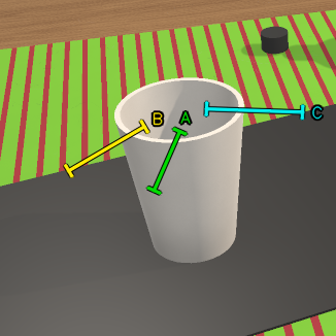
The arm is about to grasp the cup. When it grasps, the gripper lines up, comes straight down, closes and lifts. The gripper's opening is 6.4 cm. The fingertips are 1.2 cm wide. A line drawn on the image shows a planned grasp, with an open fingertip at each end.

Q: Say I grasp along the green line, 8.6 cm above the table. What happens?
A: It's held firmly, and lifts cleanly.
